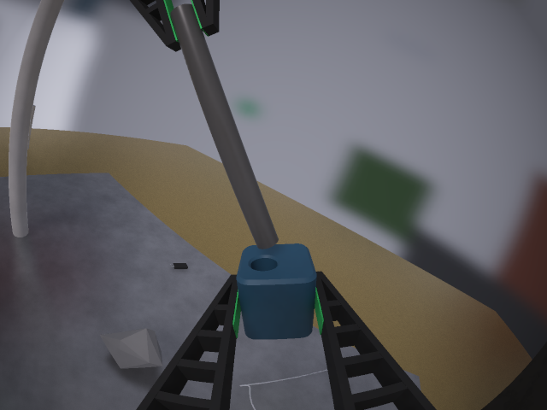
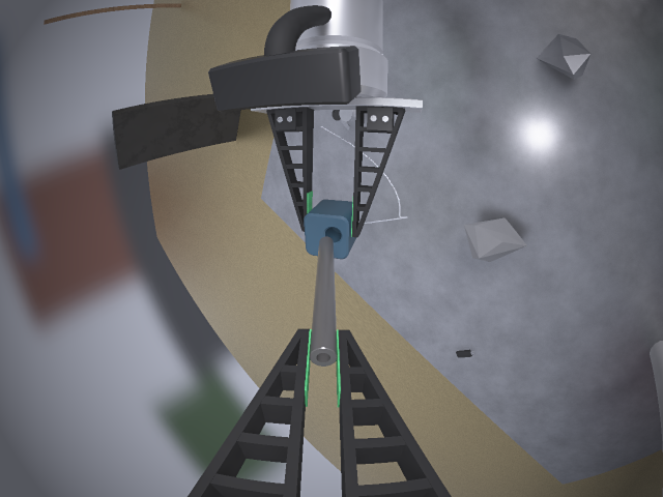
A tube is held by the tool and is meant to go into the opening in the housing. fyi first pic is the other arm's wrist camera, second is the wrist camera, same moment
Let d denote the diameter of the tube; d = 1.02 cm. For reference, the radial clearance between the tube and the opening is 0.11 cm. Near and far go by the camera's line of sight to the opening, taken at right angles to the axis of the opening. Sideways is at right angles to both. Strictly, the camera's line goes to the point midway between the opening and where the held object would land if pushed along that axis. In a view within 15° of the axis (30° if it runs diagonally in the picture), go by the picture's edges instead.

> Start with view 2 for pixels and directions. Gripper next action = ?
Tilt the tube's back end 12.0 deg left and 12.5 deg to the far side, pivoting on its tip. Shift the tube 0.8 mm right and 2.8 mm to the near side. Then guide it straight in.
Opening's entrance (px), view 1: (263, 262)
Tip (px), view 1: (267, 242)
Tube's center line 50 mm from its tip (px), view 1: (225, 134)
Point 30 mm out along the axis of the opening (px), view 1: (260, 198)
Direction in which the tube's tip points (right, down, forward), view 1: [0.32, 0.88, 0.35]
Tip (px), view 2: (326, 243)
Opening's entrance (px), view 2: (332, 235)
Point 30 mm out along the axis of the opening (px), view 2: (319, 255)
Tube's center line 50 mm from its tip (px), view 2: (325, 278)
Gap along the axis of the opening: 9.2 mm
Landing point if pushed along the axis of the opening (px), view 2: (329, 237)
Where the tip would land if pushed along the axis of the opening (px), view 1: (268, 260)

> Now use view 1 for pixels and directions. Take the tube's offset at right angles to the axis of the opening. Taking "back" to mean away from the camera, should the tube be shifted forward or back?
forward

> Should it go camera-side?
Yes.
